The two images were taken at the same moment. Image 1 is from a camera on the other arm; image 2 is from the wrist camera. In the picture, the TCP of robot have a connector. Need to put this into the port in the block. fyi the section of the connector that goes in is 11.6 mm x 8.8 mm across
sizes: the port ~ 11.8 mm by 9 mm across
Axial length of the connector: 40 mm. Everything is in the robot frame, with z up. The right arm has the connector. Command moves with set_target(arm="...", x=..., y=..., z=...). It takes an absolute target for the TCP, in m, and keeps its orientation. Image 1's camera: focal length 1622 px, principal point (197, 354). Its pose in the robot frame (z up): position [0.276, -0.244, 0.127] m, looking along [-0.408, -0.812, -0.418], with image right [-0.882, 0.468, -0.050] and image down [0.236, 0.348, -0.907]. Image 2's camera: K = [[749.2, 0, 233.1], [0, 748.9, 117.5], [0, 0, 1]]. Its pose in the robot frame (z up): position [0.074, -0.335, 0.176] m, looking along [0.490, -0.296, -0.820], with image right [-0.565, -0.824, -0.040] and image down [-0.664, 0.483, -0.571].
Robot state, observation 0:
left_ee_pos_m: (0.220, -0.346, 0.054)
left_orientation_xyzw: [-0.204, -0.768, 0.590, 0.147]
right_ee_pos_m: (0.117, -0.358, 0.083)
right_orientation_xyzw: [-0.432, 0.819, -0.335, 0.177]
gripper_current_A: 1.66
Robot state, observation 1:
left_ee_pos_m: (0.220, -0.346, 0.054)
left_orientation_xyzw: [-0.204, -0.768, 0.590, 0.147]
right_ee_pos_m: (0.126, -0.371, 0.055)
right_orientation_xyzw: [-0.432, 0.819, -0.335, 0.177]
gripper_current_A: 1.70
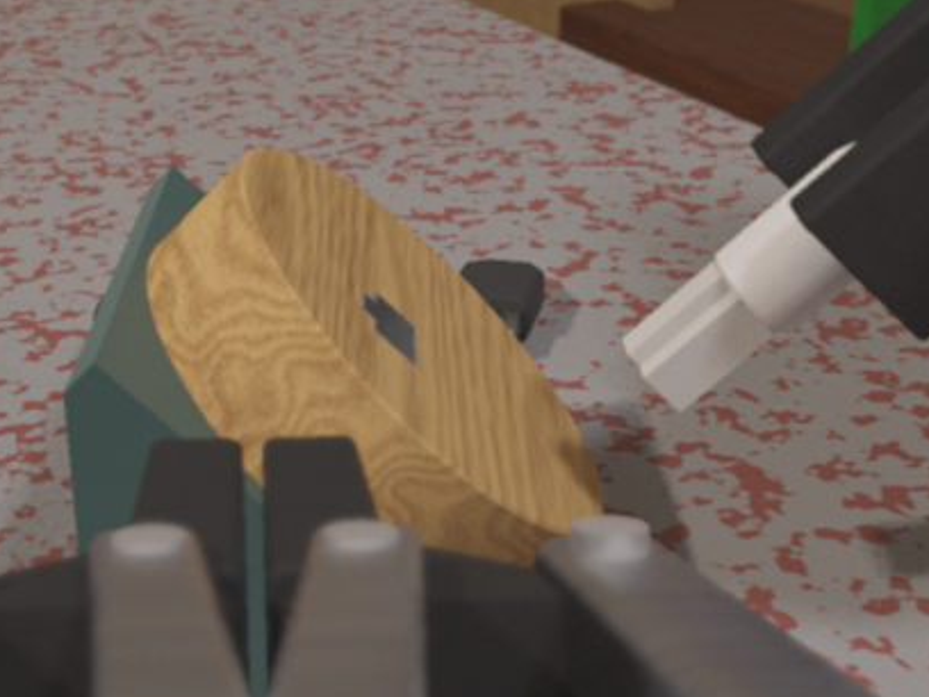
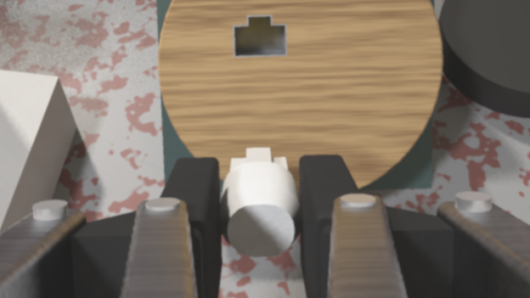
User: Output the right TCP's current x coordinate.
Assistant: 0.126 m
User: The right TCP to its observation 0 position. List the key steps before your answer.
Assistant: Now at (0.126, -0.371, 0.055)
Move by (-0.009, 0.013, 0.028)
x: 0.126 - 0.009 = 0.117
y: -0.371 + 0.013 = -0.358
z: 0.055 + 0.028 = 0.083
Answer: set_target(arm="right", x=0.117, y=-0.358, z=0.083)
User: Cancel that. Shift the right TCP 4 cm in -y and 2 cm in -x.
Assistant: set_target(arm="right", x=0.106, y=-0.411, z=0.055)
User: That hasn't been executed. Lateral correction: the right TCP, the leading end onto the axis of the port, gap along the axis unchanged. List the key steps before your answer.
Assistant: Now at (0.126, -0.371, 0.055)
Move by (0.015, -0.012, 0.019)
x: 0.126 + 0.015 = 0.141
y: -0.371 - 0.012 = -0.383
z: 0.055 + 0.019 = 0.074
Answer: set_target(arm="right", x=0.141, y=-0.383, z=0.074)
